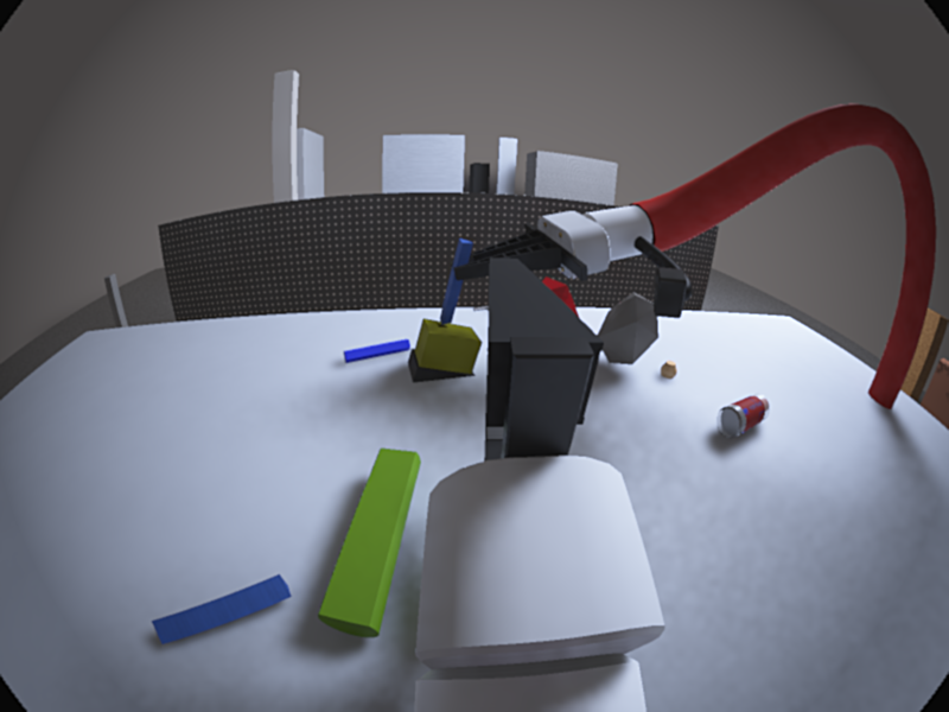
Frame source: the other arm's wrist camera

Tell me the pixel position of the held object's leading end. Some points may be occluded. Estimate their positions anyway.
(444, 322)
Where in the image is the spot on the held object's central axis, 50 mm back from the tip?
(456, 274)
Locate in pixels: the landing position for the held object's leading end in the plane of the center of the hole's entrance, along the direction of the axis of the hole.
(443, 324)
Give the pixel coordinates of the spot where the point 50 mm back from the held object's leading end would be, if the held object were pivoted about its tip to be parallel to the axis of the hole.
(458, 272)
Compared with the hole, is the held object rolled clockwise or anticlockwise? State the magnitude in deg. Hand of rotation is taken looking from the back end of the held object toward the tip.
Unclear from this view: probably between 12° clockwise and 29° anticlockwise. A closer look or another angle would help.
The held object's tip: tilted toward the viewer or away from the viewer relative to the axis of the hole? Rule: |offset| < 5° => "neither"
Away
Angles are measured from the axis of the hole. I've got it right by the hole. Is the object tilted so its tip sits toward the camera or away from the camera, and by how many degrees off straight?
Tip away from the camera, 10°
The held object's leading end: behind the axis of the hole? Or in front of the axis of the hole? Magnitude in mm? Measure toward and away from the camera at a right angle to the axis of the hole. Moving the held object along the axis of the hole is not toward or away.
Can't tell exactly from this view: probably between 0.0 mm and 15.0 mm behind. A closer look or another angle would help.
